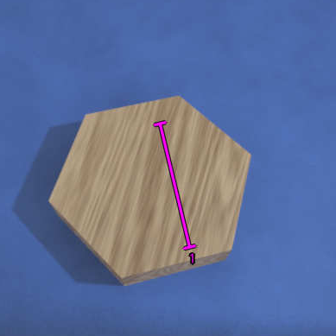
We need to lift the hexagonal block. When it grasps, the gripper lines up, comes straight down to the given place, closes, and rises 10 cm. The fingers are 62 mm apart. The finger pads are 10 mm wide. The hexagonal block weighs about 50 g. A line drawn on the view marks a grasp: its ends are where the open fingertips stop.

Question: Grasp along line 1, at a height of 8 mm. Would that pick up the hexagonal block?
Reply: No.
